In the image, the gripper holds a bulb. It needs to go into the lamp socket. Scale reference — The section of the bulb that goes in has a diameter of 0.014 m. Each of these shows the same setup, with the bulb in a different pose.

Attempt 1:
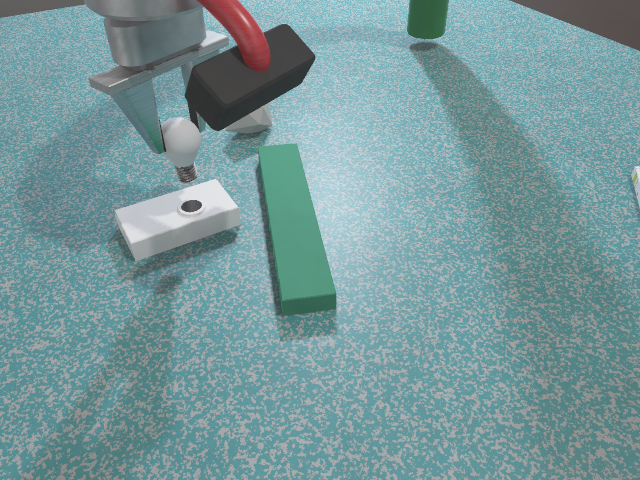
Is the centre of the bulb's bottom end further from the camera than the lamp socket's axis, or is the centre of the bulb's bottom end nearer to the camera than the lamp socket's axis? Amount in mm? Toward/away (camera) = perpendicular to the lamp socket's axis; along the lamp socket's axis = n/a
nearer, 1 mm
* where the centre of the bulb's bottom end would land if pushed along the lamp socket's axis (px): x=193, y=206

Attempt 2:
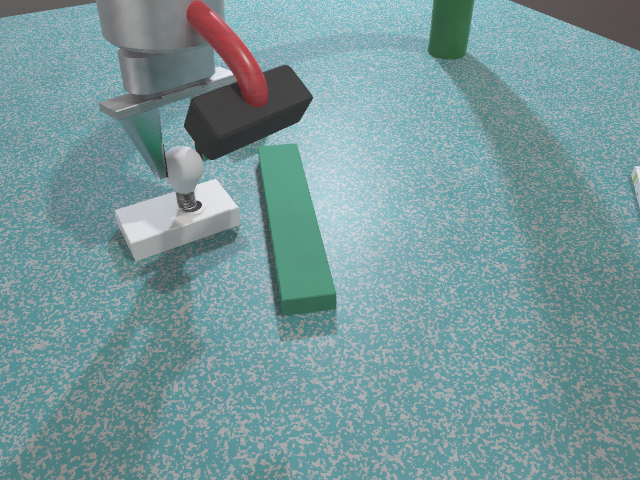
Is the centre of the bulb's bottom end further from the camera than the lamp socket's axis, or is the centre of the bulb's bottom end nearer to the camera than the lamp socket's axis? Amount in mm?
nearer, 2 mm
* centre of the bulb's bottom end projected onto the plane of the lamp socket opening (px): x=187, y=208

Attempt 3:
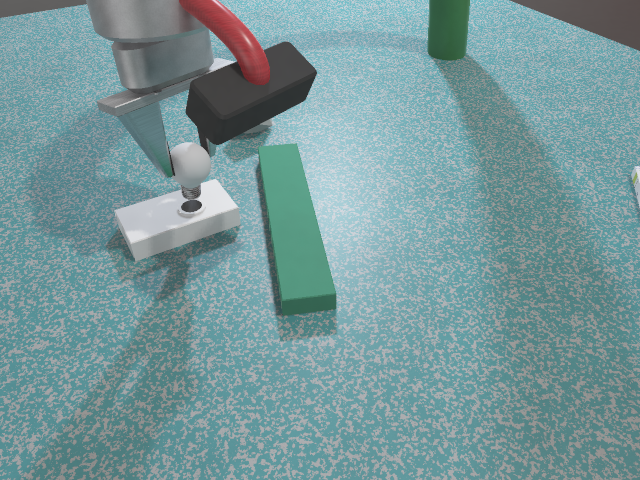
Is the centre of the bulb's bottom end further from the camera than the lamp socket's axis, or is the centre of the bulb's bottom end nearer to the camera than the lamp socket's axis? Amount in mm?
nearer, 2 mm
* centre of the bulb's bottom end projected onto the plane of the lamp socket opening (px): x=194, y=207

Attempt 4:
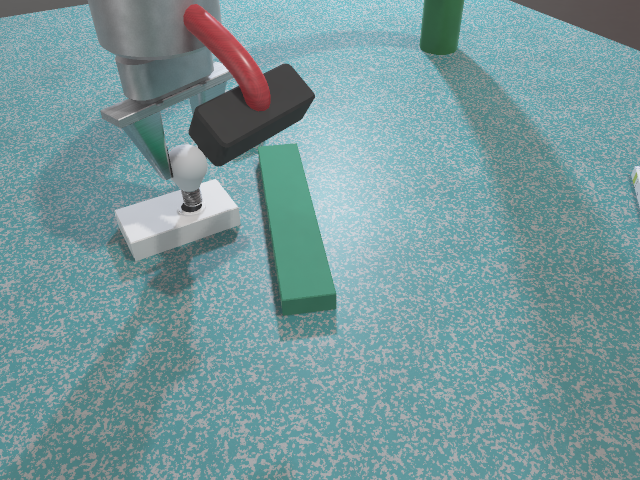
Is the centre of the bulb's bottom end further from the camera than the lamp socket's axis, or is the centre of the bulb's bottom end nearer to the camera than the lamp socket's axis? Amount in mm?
further, 1 mm
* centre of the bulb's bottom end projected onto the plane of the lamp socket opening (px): x=193, y=205

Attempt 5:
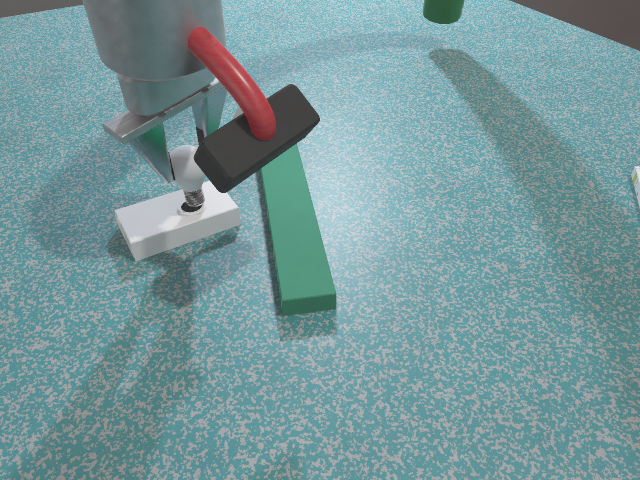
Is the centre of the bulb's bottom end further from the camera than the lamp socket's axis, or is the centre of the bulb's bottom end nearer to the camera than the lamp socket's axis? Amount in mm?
further, 1 mm
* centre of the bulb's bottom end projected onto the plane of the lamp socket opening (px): x=196, y=204

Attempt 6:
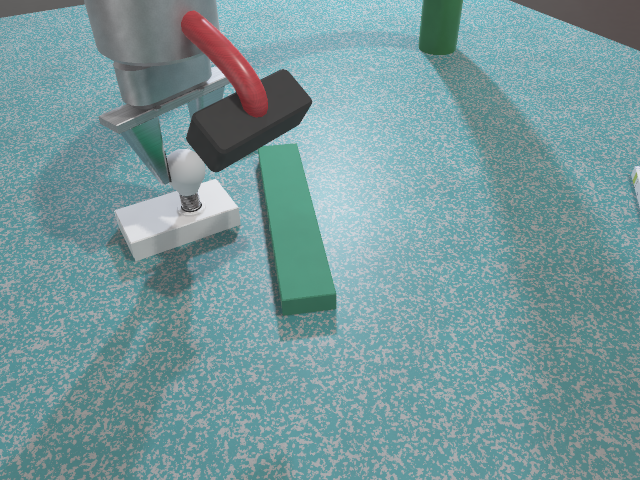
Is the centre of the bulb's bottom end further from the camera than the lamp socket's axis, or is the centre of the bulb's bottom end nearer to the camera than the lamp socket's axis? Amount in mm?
0 mm
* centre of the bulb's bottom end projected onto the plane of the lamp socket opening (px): x=191, y=205

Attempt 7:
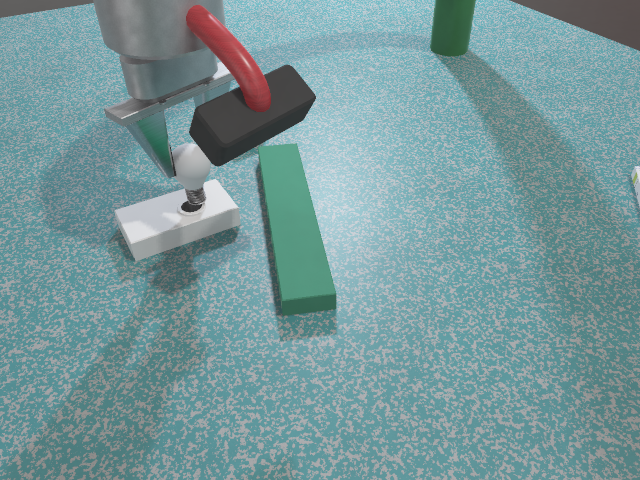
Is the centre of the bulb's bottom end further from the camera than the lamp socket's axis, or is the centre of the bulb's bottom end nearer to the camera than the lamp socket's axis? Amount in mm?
further, 3 mm
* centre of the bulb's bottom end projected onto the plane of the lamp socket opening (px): x=197, y=202

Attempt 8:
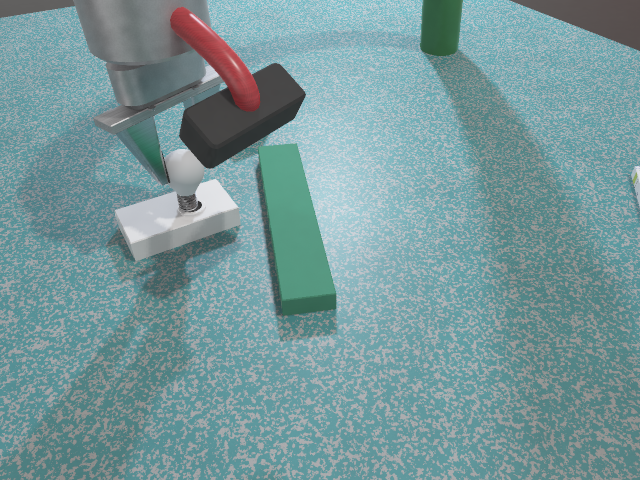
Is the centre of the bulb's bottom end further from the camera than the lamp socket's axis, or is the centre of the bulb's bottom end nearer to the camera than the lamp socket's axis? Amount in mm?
nearer, 1 mm
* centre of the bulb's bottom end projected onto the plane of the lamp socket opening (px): x=188, y=207
